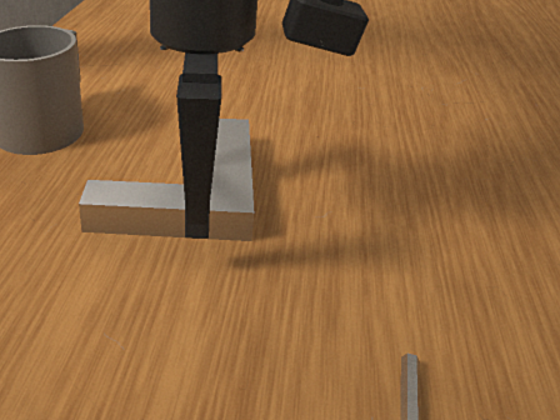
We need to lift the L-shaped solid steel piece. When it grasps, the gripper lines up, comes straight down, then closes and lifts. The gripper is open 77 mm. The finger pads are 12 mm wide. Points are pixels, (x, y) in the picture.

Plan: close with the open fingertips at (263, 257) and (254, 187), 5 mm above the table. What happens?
A finger hits the L-shaped solid steel piece on the way in.
